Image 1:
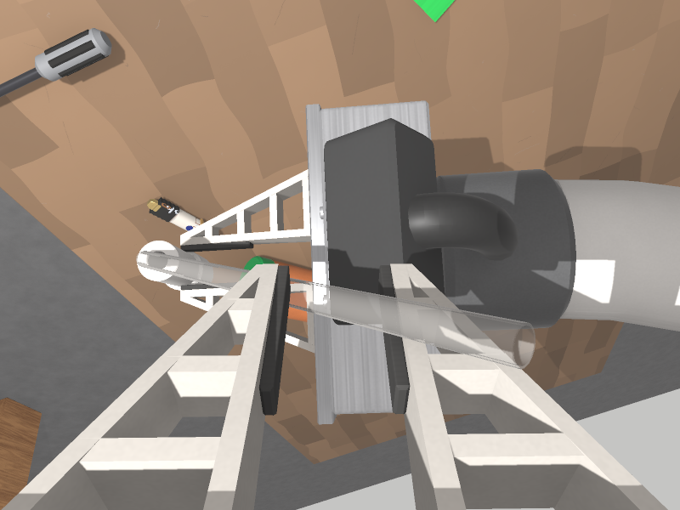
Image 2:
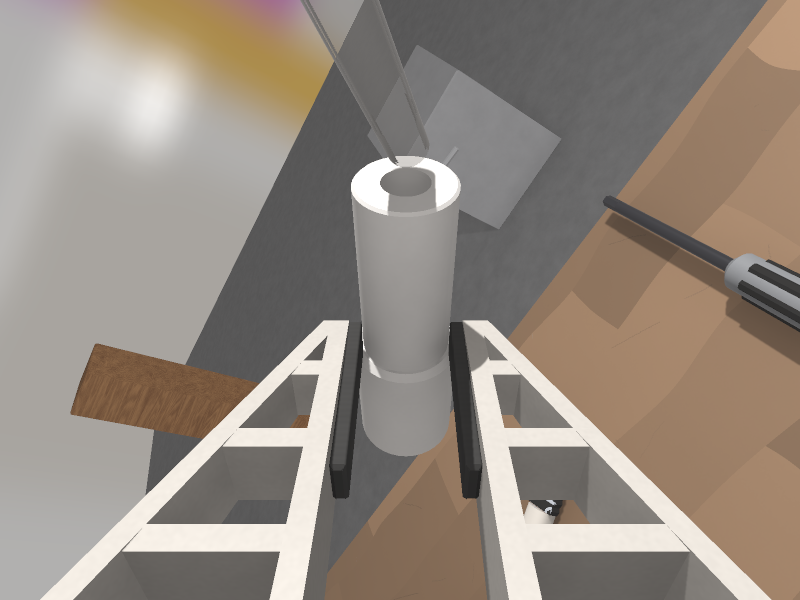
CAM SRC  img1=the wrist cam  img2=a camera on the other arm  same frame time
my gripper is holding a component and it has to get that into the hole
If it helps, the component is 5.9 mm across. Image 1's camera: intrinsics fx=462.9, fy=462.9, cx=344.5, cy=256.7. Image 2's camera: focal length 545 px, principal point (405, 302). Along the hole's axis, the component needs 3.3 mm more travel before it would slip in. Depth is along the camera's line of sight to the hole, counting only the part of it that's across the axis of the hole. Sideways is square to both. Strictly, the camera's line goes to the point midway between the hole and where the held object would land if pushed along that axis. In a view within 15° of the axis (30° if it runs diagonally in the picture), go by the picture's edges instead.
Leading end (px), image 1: (144, 259)
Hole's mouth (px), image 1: (157, 260)
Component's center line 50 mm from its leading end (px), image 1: (208, 273)
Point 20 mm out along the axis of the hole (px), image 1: (137, 252)
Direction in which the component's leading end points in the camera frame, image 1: [-0.66, -0.07, 0.75]
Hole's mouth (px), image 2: (405, 182)
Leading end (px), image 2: (407, 146)
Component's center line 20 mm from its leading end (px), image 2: (367, 59)
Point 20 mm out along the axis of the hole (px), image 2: (405, 19)
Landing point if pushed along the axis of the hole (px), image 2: (407, 168)
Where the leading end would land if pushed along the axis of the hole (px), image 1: (148, 260)
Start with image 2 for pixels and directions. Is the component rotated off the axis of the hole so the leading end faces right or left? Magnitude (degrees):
Right, 11°
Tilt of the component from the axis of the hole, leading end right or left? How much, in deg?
Right, 11°
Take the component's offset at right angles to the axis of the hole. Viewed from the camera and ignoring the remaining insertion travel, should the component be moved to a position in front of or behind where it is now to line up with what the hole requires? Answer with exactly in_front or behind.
in_front
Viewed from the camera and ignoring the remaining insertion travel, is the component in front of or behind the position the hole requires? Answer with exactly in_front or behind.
behind
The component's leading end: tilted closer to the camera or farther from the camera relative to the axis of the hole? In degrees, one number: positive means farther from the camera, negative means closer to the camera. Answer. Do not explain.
37
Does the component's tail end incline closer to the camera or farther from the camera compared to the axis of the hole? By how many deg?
Closer, 37°
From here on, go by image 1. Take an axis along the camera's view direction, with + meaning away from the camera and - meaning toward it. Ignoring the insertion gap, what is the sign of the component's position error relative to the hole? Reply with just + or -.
+
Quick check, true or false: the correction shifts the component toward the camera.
True
